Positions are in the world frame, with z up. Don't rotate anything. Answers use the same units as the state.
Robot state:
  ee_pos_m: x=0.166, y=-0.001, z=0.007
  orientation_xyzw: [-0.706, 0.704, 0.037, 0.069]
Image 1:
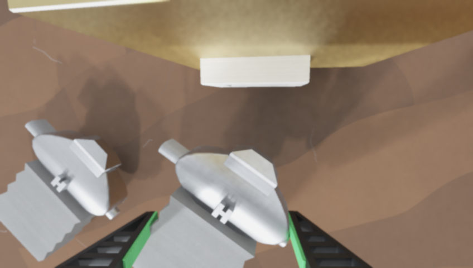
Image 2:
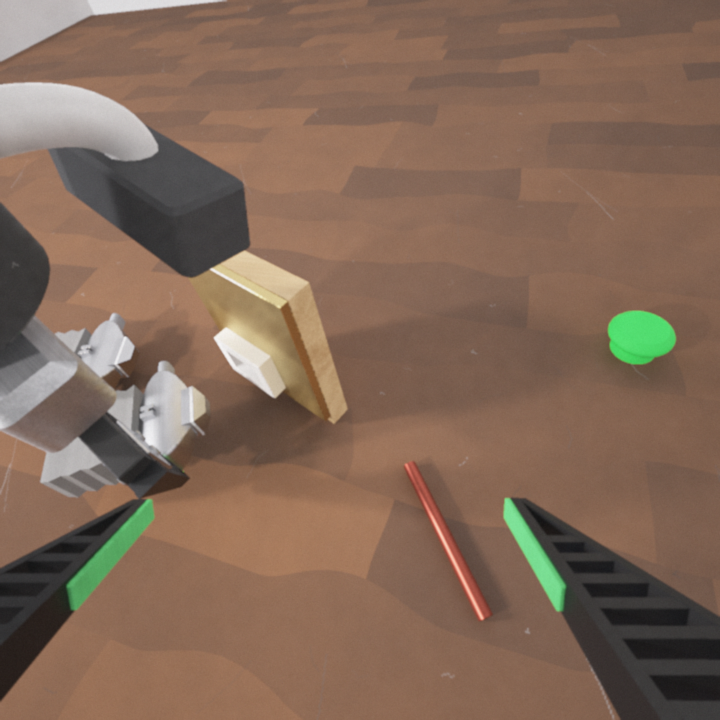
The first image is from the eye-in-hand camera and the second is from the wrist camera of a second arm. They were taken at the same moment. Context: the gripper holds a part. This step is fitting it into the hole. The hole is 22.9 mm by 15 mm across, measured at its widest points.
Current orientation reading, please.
[-0.706, 0.704, 0.037, 0.069]
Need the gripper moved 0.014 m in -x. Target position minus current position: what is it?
x=-0.014, y=0.000, z=0.000
